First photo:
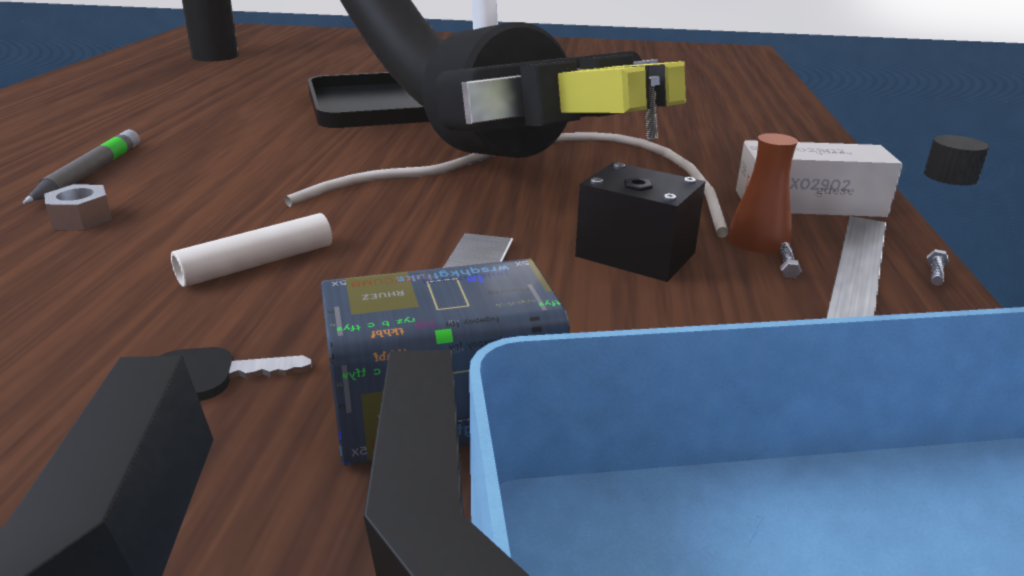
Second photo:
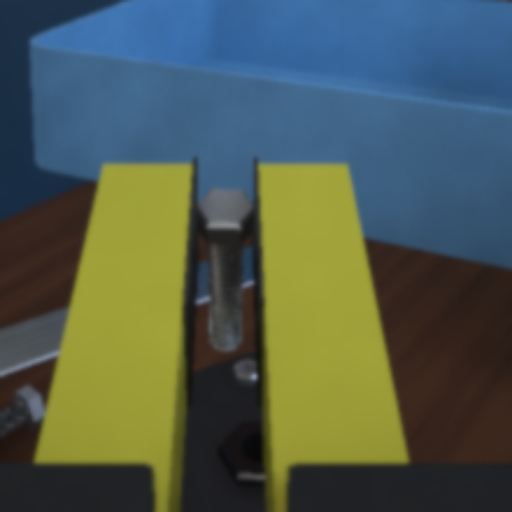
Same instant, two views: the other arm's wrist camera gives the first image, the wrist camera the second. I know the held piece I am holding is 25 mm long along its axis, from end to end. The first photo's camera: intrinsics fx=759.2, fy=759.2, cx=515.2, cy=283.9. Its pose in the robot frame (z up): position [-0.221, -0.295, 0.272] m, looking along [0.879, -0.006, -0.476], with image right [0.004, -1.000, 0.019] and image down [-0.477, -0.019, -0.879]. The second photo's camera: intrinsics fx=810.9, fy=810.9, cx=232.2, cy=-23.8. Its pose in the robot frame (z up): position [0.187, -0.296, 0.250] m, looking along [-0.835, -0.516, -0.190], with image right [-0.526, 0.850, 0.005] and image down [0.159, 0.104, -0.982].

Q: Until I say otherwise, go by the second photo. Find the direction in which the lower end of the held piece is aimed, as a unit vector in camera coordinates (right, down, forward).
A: [0.00, 0.91, 0.42]

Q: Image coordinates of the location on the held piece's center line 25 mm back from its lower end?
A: (225, 207)

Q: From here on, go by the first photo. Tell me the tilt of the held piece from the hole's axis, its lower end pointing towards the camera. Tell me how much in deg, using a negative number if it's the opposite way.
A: 10.4

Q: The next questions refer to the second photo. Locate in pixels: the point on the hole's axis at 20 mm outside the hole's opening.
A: (262, 331)

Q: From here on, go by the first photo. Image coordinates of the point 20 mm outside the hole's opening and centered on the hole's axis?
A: (643, 137)

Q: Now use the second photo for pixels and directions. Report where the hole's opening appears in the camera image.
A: (260, 447)

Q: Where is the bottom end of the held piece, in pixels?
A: (226, 339)

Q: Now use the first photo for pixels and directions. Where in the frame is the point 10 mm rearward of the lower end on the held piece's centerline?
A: (651, 114)

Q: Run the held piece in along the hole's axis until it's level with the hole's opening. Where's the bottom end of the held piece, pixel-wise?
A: (647, 179)

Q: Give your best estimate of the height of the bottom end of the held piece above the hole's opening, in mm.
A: 19 mm

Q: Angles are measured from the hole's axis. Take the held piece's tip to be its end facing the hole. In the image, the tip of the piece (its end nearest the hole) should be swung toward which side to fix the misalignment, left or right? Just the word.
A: left

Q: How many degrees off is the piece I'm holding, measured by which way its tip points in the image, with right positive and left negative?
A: 8.9°

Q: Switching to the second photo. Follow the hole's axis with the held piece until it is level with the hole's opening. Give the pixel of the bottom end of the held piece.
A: (225, 448)

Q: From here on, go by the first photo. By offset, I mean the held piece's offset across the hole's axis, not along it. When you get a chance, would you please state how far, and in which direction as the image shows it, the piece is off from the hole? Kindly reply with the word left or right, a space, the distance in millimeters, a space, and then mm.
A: right 4 mm

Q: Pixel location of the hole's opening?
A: (638, 182)

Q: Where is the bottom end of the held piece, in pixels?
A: (652, 138)

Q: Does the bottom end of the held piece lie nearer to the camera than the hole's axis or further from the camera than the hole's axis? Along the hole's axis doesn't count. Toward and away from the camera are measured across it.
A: Further

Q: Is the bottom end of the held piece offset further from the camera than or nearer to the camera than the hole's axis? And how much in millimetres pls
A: Further, 4 mm
